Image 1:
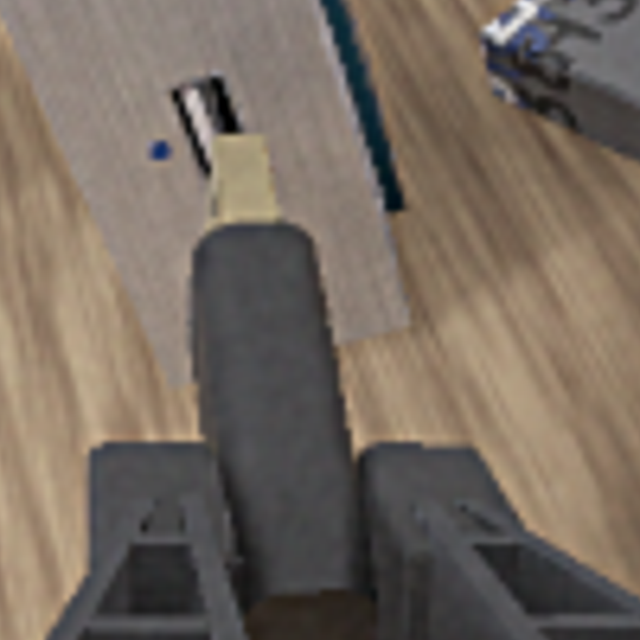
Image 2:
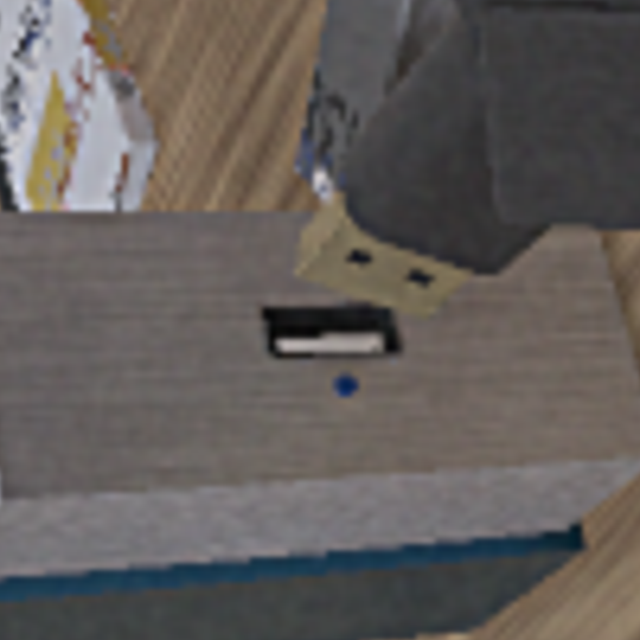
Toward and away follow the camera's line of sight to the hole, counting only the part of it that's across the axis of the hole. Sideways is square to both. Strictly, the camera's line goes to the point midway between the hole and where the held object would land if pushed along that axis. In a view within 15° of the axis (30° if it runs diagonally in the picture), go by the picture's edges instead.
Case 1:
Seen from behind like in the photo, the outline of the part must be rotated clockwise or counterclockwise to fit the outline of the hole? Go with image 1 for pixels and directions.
counterclockwise

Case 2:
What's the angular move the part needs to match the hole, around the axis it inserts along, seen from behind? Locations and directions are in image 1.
19.5 degrees counterclockwise

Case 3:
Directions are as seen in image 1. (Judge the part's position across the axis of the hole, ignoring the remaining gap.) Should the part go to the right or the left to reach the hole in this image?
The left

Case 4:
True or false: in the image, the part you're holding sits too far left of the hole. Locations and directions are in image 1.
False

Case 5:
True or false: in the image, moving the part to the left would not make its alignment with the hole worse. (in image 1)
True

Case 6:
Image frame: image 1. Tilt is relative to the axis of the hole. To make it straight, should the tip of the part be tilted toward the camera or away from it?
The tip should be tilted 2.5° away from the camera.

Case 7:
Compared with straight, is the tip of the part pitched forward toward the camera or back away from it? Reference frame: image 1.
The tip is pitched forward toward the camera.

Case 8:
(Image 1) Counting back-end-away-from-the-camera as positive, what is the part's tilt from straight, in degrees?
2.5 degrees
